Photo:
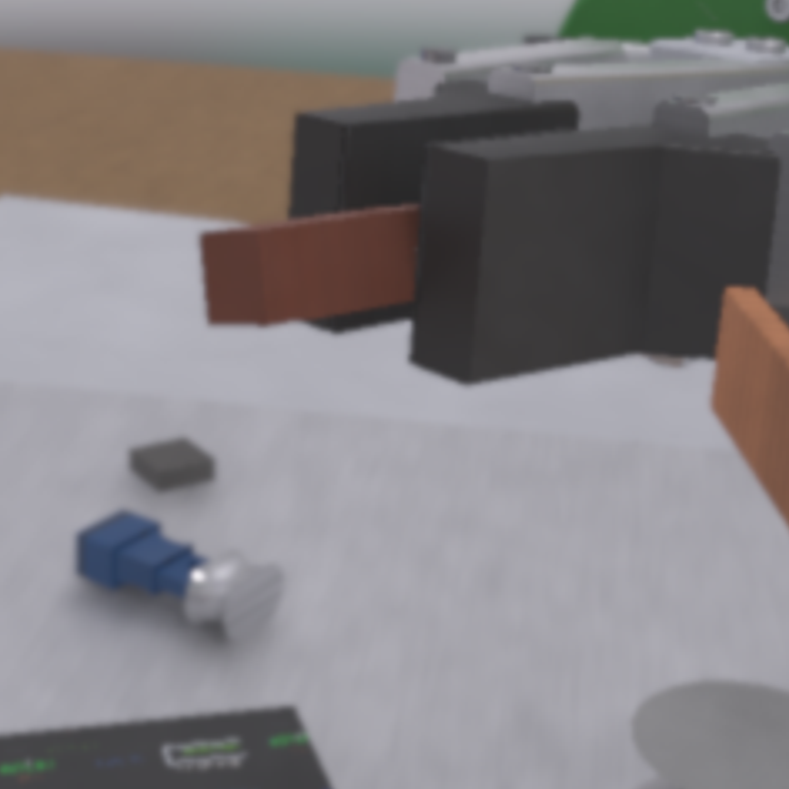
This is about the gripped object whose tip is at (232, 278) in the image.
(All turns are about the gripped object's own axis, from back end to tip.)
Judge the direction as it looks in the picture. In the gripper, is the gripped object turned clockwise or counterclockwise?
counterclockwise
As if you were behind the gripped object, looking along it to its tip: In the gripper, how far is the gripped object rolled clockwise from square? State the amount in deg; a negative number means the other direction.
14
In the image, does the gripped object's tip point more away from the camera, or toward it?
toward
